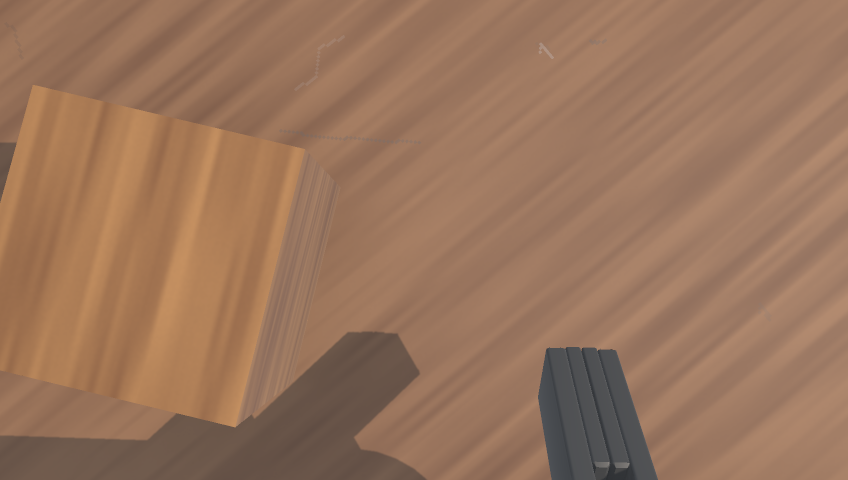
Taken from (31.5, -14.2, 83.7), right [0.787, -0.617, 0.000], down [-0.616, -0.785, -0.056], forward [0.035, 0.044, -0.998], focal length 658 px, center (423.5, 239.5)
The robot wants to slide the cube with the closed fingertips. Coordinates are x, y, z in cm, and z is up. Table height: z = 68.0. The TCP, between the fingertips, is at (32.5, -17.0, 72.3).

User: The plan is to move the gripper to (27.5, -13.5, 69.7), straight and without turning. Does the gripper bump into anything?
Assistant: Yes.

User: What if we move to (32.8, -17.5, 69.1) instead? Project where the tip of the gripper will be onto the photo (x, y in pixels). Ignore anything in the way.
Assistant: (561, 359)
